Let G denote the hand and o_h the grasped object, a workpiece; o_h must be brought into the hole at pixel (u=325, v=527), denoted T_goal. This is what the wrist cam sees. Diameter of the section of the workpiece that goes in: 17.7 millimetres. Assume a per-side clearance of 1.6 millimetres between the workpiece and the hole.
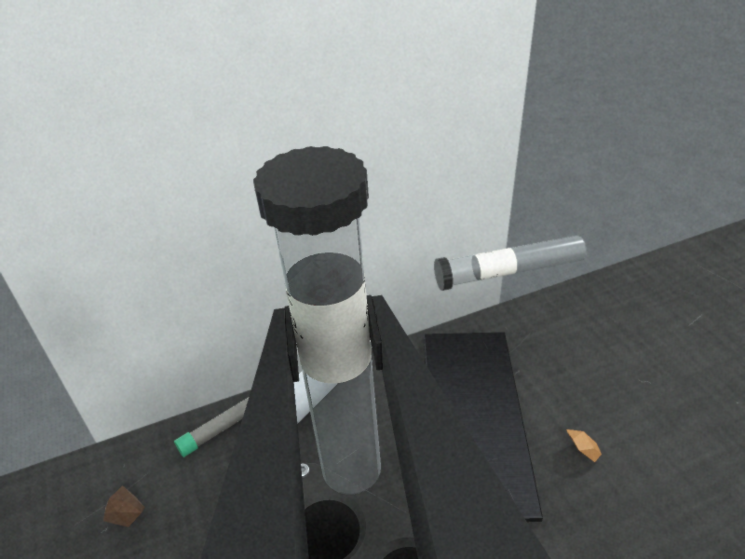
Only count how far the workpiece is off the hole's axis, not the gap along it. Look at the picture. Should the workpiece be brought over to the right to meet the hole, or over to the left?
left
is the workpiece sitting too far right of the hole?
yes
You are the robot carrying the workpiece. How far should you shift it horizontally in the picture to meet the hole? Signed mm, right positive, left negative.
-10 mm
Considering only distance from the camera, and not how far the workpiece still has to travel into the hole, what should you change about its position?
Move it closer to the camera
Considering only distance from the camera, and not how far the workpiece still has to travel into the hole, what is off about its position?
It is too far from the camera
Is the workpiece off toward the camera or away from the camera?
away from the camera
